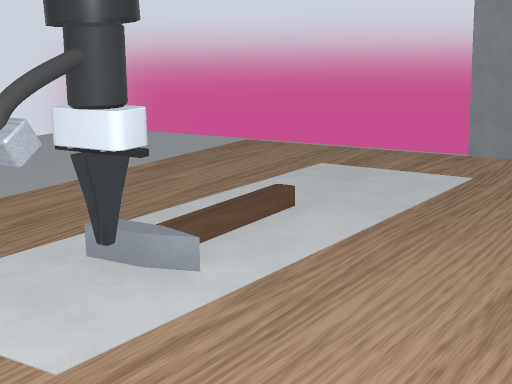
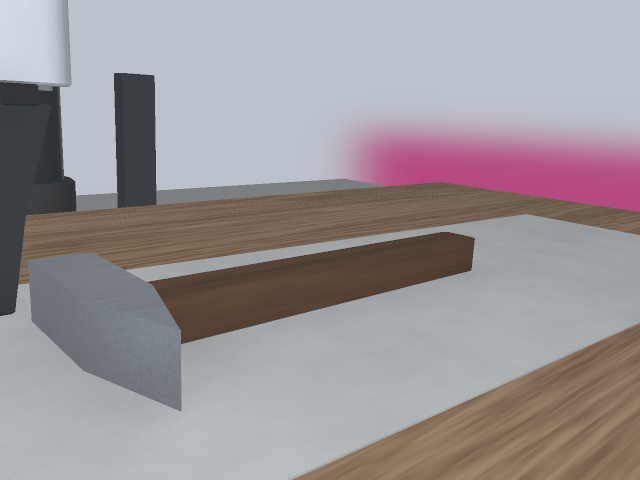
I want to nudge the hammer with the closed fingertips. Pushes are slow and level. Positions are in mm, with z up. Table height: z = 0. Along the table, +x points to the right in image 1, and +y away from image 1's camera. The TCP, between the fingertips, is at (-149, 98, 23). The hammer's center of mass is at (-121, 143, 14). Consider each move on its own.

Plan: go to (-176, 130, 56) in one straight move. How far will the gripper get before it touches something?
All the way

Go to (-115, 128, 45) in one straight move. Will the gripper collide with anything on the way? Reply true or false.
false

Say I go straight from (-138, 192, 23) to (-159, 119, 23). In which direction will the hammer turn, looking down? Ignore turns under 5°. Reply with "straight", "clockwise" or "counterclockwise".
counterclockwise
